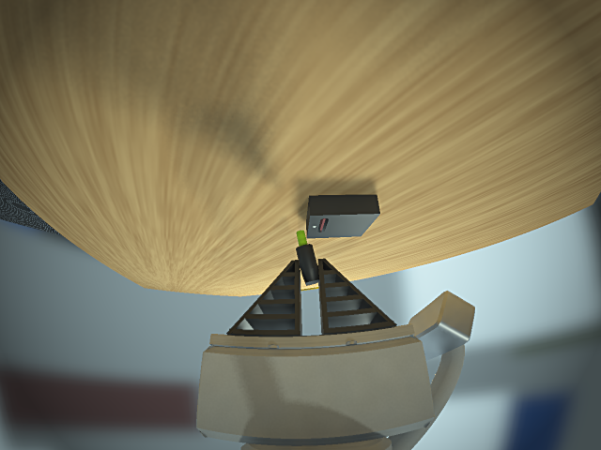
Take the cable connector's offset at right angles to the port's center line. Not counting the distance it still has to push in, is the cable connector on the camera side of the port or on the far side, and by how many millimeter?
On the camera side, 10.9 mm.
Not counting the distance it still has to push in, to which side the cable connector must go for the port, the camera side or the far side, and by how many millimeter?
To the far side, 10.9 mm.
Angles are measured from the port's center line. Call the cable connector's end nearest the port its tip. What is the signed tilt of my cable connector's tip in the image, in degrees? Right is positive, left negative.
-11°
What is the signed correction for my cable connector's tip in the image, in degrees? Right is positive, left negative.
11°
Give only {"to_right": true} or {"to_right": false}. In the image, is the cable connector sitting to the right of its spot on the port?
{"to_right": false}
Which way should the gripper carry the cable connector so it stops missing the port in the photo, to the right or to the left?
It should carry it to the right.
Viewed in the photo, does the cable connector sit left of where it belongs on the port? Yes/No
Yes
